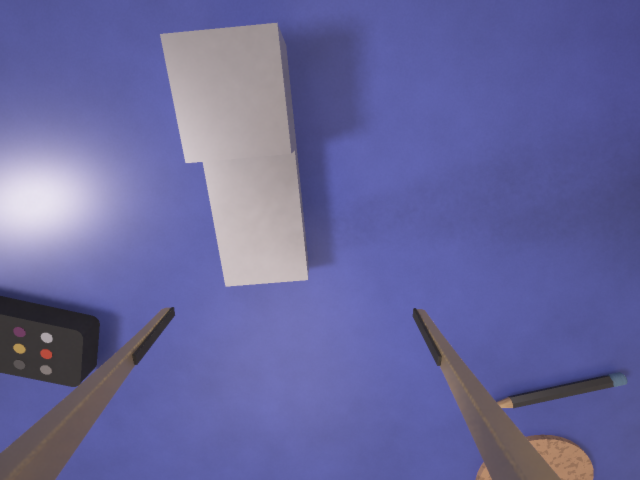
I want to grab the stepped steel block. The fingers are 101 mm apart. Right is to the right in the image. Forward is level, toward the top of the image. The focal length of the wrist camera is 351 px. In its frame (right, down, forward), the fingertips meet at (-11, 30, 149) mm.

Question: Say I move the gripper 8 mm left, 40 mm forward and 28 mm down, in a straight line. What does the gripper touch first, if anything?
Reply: Nothing
